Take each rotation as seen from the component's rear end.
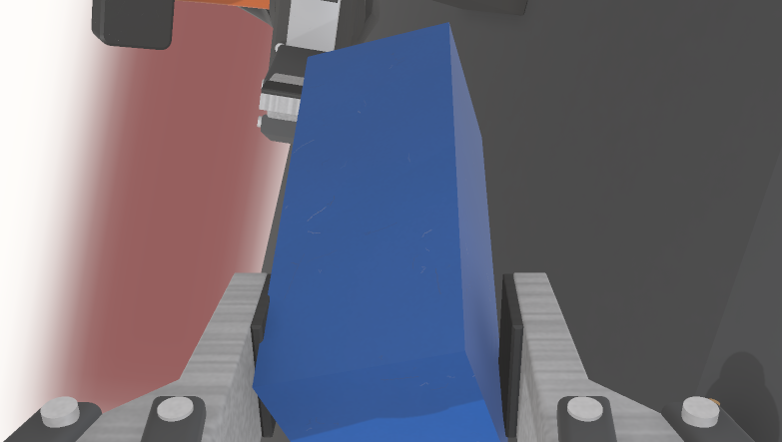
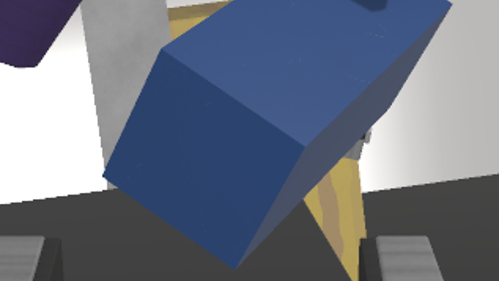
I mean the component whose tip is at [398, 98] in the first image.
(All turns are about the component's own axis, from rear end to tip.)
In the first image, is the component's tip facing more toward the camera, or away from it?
Away
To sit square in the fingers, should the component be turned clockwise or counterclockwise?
Clockwise
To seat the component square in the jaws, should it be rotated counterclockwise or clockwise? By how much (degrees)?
16° clockwise
